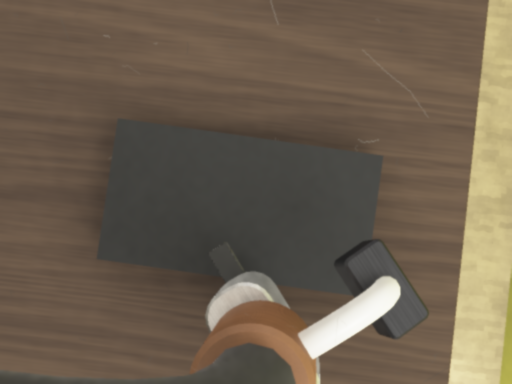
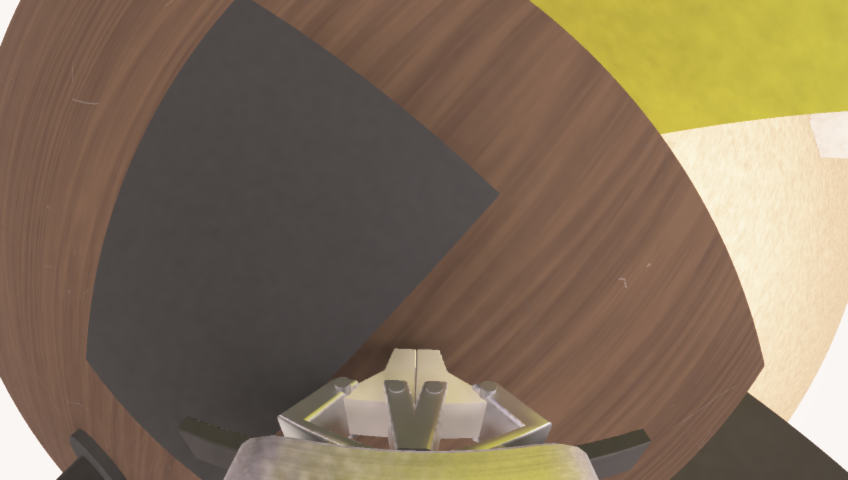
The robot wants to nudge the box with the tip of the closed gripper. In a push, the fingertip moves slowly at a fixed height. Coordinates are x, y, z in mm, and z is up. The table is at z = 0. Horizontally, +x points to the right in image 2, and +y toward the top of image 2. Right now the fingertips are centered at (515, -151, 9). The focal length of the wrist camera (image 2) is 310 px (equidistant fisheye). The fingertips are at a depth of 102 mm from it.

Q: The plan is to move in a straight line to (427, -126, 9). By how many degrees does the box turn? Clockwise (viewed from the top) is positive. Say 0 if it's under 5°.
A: 0

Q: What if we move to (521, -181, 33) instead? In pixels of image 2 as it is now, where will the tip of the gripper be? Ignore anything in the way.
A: (434, 476)

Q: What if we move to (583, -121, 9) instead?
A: (605, 281)

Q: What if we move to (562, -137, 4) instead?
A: (545, 323)
